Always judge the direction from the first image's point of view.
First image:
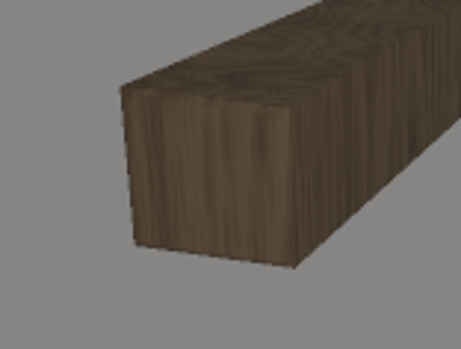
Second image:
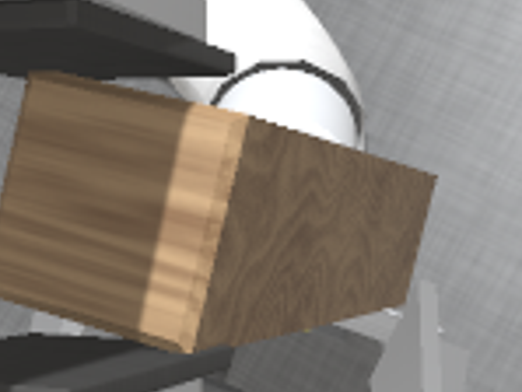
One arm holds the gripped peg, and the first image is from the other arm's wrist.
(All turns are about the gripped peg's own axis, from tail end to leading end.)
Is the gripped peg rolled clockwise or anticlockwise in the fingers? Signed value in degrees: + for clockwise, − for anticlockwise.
-12.8
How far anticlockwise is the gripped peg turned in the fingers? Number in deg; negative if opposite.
12.8
